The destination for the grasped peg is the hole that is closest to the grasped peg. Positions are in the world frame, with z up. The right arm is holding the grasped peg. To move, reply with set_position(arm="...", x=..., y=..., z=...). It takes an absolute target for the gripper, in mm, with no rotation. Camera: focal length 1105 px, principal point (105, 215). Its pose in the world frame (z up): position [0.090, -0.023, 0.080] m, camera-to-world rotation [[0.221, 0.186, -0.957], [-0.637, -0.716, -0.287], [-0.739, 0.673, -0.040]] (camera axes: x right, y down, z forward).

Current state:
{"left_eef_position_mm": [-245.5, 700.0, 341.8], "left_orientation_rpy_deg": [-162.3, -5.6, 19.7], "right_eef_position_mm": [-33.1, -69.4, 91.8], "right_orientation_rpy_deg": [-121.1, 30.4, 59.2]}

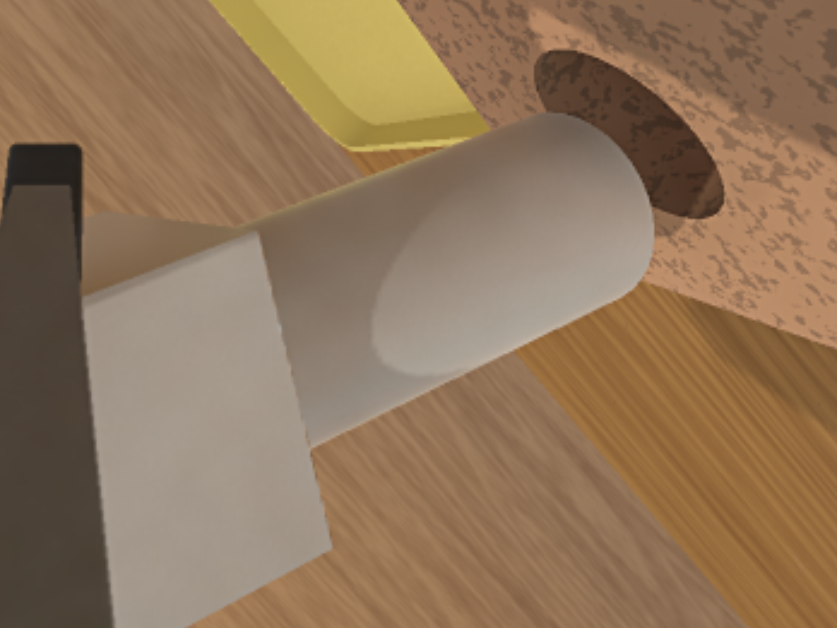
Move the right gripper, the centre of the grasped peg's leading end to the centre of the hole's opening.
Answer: set_position(arm="right", x=-28.7, y=-63.8, z=82.6)
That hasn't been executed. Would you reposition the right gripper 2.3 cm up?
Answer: set_position(arm="right", x=-33.1, y=-69.4, z=114.8)
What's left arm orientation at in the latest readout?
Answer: [-162.3, -5.6, 19.7]
